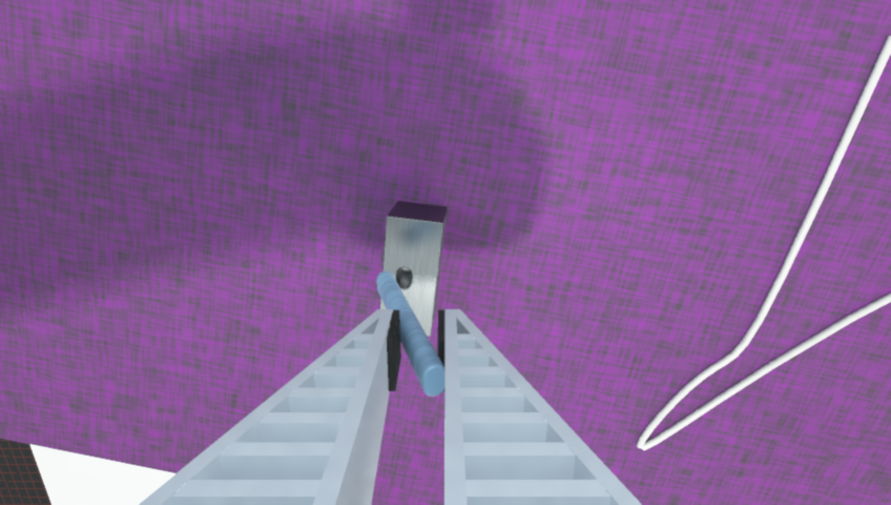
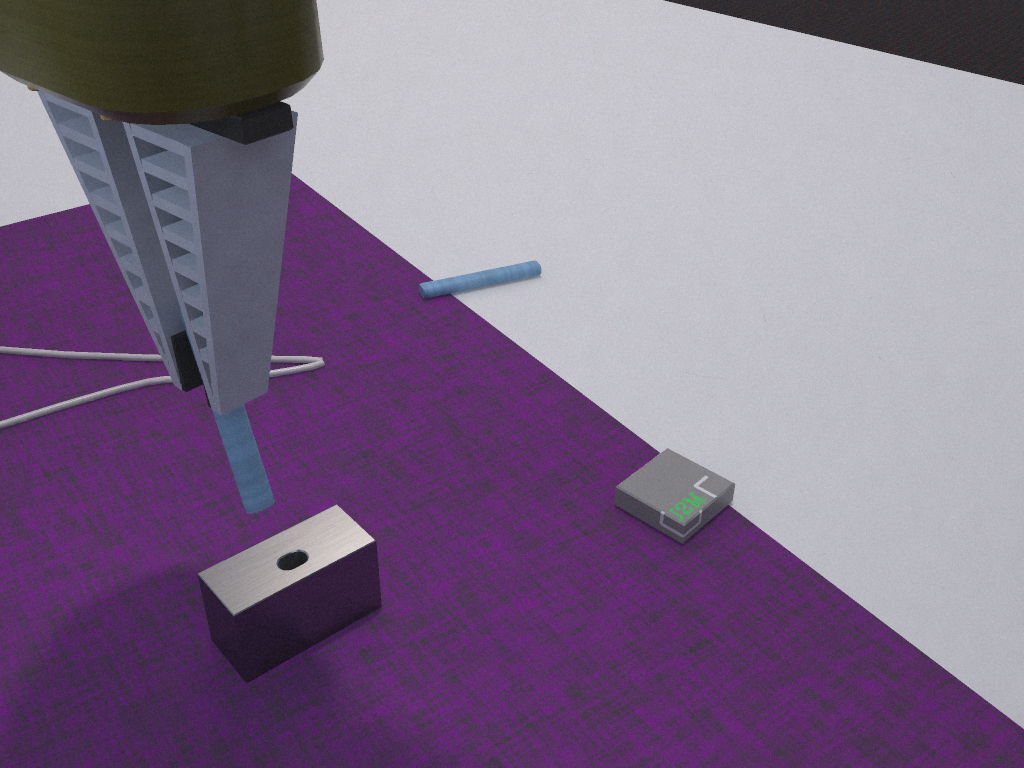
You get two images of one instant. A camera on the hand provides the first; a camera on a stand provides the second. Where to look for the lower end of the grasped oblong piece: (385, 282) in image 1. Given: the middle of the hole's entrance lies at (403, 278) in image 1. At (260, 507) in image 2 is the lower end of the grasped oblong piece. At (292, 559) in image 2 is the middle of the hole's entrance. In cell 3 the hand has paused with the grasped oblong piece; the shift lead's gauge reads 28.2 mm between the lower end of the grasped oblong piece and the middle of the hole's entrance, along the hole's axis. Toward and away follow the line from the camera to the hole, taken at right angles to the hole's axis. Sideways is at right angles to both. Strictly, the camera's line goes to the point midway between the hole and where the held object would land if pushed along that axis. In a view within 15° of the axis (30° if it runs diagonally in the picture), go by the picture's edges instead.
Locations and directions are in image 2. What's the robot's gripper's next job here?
Tilt the grasped oblong piece's rear end 8° right and 20° to the near side, pivoting on its leading end. Twist it 6° clockwise, as seen from its rear end. Move the grasped oblong piece 6.8 mm right and 6.6 mm to the far side. Then guide it straight in.
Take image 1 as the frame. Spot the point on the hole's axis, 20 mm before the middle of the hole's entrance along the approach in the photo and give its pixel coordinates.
(395, 297)
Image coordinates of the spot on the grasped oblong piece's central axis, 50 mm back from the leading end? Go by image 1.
(423, 358)
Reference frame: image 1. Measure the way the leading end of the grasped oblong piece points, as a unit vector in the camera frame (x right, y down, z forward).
[-0.31, -0.34, 0.89]
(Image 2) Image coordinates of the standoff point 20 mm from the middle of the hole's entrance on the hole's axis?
(285, 510)
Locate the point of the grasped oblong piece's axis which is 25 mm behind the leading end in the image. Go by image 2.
(234, 427)
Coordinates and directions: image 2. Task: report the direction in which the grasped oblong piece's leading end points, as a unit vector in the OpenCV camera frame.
[0.23, 0.93, 0.30]
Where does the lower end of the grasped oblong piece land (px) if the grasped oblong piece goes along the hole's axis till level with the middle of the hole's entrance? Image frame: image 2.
(272, 579)
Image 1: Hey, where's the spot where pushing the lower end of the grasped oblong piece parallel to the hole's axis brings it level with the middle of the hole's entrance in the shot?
(397, 256)
